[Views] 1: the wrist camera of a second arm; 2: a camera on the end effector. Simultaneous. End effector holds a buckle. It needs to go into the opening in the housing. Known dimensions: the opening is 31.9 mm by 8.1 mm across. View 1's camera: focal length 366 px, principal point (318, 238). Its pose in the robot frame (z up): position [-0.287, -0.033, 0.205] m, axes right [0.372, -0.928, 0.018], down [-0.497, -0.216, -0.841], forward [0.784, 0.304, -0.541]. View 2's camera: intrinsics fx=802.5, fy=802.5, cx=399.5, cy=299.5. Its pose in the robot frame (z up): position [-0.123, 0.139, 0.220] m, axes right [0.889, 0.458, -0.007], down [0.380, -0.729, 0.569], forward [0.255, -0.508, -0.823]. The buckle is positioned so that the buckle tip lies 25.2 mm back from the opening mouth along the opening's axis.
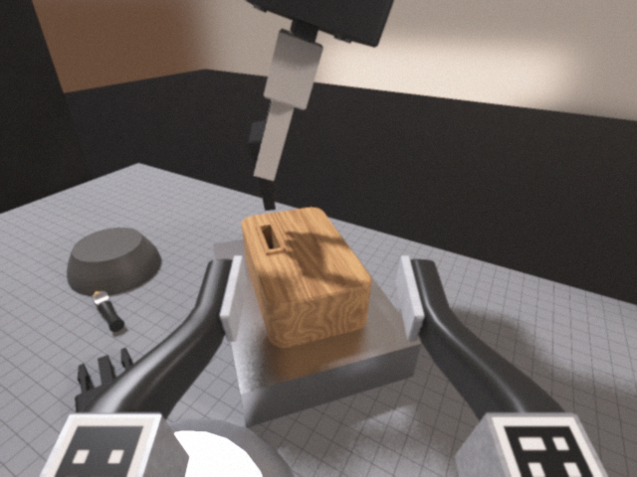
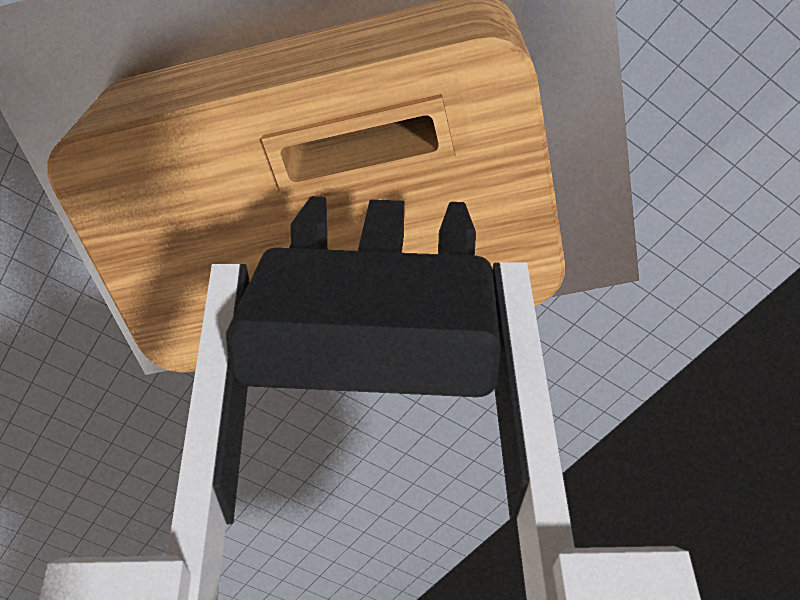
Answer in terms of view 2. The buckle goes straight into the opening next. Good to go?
No. Swing the buckle's back end 3° to the right and 6° further from the camera, pivoting on its tip. Twist it 15° anticlockwise, as seen from its back end. Shift the buckle 6.3 mm to the left and 1.3 mm nearer to the camera. Then slide it straight in.
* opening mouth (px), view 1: (269, 236)
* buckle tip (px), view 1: (270, 199)
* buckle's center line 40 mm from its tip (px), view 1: (260, 142)
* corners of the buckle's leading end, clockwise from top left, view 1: (266, 190), (276, 189), (275, 209), (264, 211)
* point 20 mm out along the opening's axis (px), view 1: (268, 210)
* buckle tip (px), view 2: (387, 217)
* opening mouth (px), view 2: (359, 149)
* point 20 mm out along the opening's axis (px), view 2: (353, 194)
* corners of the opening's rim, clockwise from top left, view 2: (278, 148), (431, 113), (440, 150), (290, 183)
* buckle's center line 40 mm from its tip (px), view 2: (366, 333)
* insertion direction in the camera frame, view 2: [0.01, -0.57, 0.82]
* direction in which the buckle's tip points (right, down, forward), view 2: [0.05, -0.48, 0.87]
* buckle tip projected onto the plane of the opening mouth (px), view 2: (389, 157)
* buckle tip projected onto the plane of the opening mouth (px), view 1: (272, 231)
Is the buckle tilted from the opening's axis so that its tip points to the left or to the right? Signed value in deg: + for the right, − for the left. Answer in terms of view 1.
+6
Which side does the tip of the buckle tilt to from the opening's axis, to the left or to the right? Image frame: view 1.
right
